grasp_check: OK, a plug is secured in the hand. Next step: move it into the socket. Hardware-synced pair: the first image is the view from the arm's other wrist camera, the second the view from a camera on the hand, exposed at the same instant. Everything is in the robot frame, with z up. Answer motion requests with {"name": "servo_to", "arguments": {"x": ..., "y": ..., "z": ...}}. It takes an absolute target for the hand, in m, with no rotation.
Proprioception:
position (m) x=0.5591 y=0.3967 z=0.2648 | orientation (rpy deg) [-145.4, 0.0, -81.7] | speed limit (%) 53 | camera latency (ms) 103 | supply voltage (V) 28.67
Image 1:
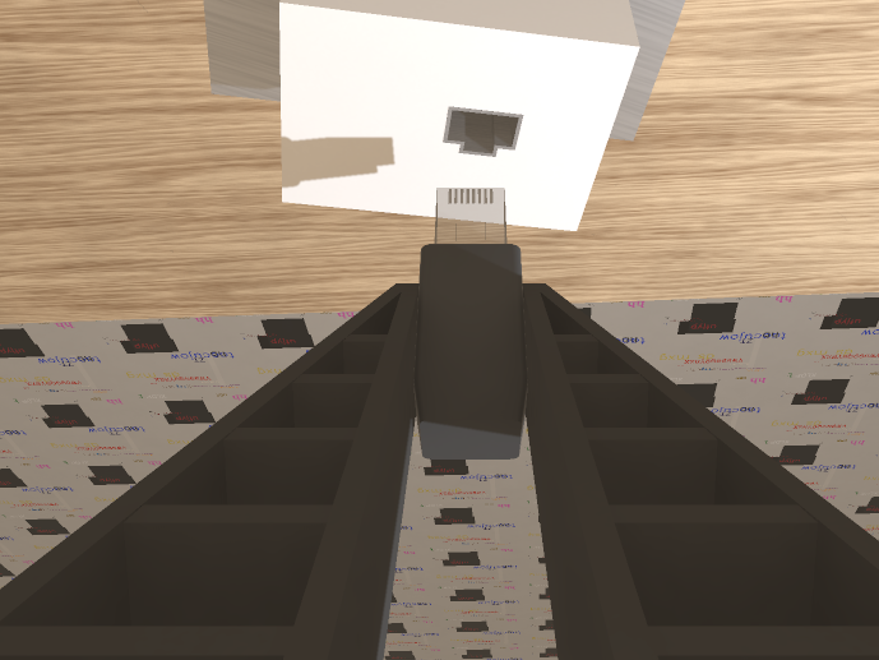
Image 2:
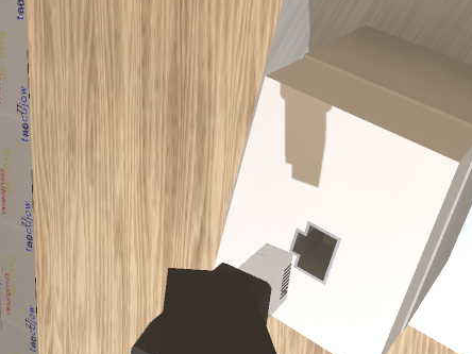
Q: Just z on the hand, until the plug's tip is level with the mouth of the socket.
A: {"name": "servo_to", "arguments": {"x": 0.5591, "y": 0.3967, "z": 0.2489}}

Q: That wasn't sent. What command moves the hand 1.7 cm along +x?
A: {"name": "servo_to", "arguments": {"x": 0.5761, "y": 0.3967, "z": 0.2648}}
